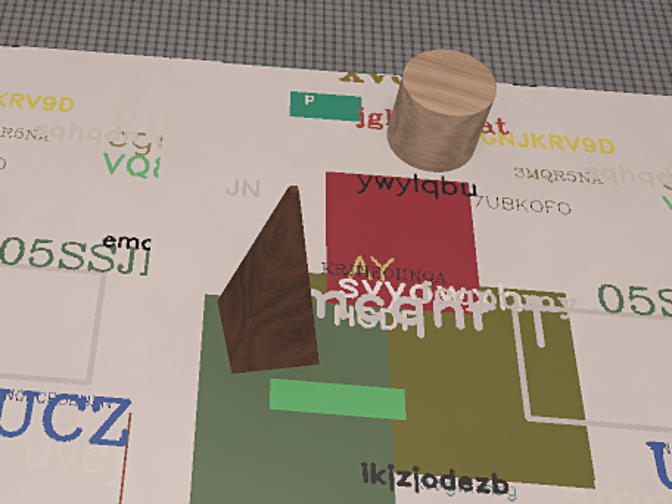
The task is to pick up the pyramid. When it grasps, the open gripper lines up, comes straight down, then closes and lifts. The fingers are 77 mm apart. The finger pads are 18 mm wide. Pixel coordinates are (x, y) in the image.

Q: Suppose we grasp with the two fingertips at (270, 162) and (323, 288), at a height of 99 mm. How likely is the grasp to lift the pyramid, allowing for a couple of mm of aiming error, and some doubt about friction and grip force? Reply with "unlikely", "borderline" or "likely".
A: likely
